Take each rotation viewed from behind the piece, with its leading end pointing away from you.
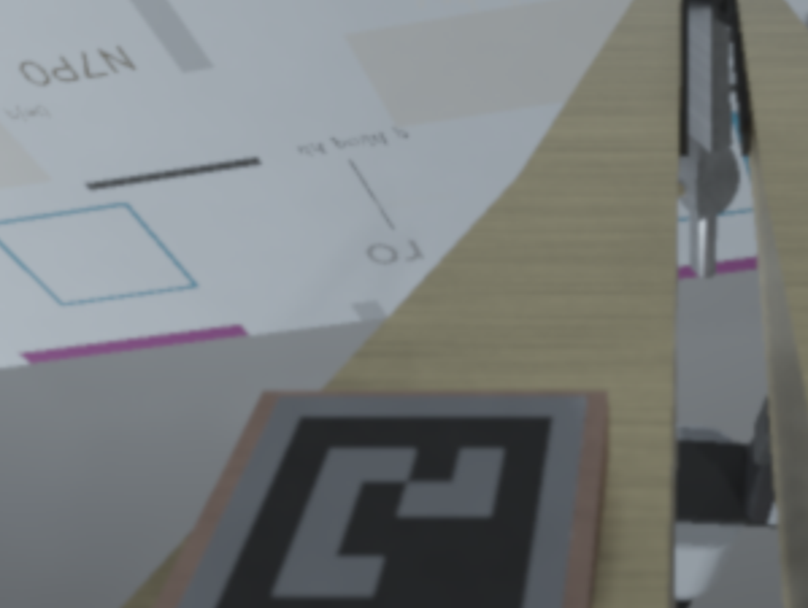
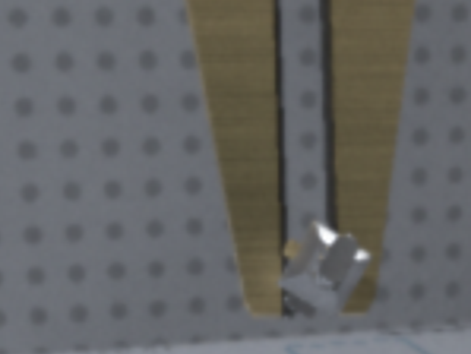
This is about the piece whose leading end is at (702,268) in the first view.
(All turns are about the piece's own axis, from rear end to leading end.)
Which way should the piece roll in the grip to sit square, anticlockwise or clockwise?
Clockwise
